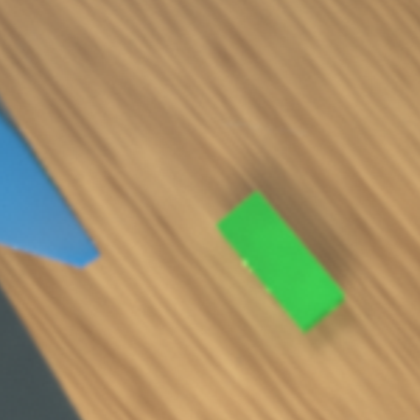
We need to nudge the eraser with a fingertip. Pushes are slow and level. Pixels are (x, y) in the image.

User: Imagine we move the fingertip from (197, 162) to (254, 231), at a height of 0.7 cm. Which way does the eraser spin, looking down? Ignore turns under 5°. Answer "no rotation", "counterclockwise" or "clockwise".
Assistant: no rotation
